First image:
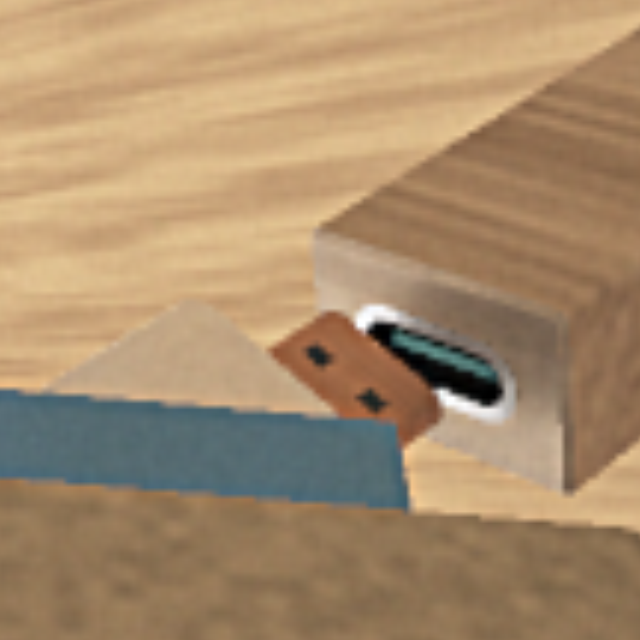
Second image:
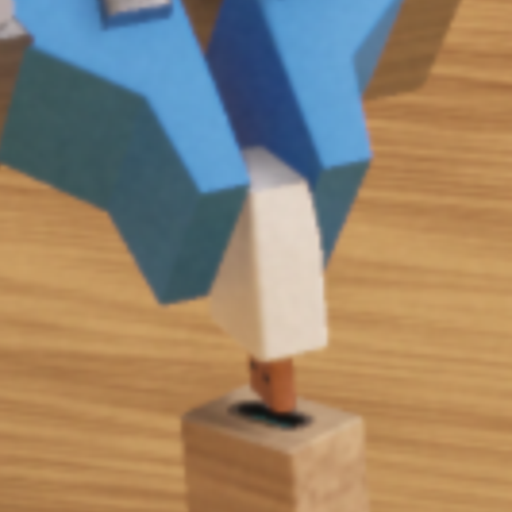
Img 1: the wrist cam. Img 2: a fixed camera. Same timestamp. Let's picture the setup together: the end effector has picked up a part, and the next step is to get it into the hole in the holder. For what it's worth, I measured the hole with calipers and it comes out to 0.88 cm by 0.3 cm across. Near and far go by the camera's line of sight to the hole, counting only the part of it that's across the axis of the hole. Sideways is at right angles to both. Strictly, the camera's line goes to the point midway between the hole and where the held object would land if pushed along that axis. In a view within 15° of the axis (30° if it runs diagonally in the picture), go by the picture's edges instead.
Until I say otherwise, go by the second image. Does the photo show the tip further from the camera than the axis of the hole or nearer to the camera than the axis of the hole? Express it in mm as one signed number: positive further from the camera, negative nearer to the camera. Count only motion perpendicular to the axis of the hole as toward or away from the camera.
-1.4
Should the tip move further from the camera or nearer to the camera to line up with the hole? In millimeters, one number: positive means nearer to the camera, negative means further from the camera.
-1.4
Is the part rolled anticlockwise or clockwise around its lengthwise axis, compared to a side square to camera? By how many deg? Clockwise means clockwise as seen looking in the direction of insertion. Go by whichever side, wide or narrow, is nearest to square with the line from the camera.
Anticlockwise, 19.9 deg
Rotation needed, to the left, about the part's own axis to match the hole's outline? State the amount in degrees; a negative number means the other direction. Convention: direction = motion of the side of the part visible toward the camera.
-23.5
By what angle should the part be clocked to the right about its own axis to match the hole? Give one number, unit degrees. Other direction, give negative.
+23.5
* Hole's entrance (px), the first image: (433, 362)
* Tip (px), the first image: (384, 364)
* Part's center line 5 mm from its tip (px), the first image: (317, 410)
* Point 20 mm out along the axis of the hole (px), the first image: (150, 560)
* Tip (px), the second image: (273, 399)
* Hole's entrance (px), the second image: (270, 415)
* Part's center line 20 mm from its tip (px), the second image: (258, 212)
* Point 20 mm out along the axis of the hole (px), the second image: (255, 229)
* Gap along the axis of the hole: 2.3 mm
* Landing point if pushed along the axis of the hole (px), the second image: (275, 420)
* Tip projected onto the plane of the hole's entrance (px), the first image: (413, 344)
